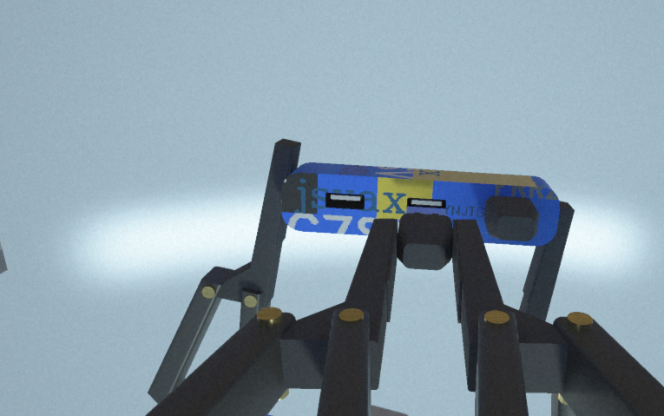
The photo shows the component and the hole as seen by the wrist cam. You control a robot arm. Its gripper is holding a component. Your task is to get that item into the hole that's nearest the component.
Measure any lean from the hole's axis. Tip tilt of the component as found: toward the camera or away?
As found, the tip is tilted 5° toward the camera.
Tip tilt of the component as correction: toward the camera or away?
As correction, the tip should be tilted 5° away from the camera.
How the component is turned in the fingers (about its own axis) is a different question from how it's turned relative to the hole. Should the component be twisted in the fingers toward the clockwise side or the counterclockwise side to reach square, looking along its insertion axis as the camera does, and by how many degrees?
the counterclockwise side, 3 degrees
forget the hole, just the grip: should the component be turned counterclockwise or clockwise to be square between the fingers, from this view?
counterclockwise
